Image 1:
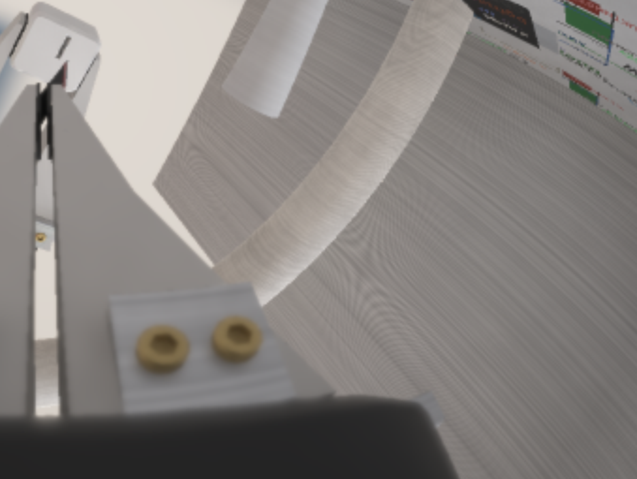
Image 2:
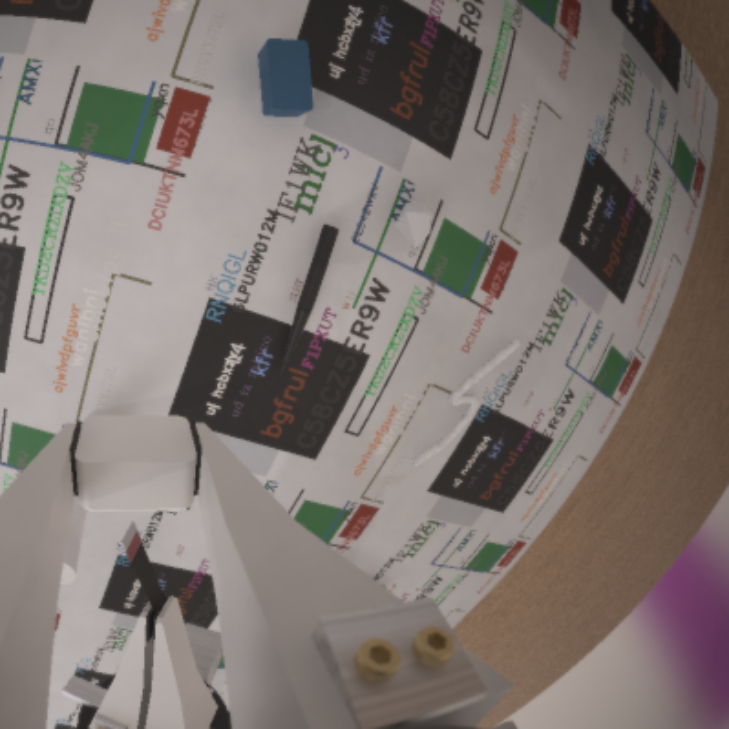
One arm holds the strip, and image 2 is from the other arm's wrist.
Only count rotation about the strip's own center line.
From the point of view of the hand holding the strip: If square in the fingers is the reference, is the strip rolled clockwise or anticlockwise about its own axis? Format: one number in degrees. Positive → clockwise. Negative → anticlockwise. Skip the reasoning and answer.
2.6
